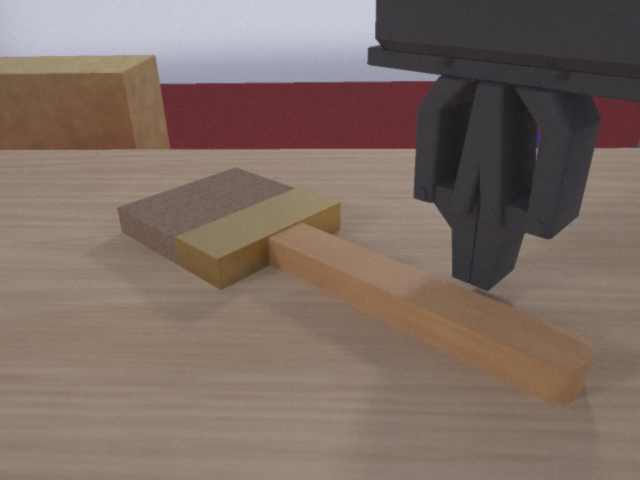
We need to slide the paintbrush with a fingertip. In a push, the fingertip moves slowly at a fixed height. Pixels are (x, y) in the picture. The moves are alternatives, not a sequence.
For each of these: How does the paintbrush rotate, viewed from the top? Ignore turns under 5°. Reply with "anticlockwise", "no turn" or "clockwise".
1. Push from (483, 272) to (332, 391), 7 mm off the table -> clockwise
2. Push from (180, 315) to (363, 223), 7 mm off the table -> anticlockwise
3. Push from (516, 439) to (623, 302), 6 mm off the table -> anticlockwise
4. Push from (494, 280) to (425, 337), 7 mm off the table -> clockwise
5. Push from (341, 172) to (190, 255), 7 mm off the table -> anticlockwise
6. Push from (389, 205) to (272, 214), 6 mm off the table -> anticlockwise
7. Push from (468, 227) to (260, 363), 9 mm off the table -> clockwise
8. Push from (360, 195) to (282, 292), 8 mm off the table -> clockwise
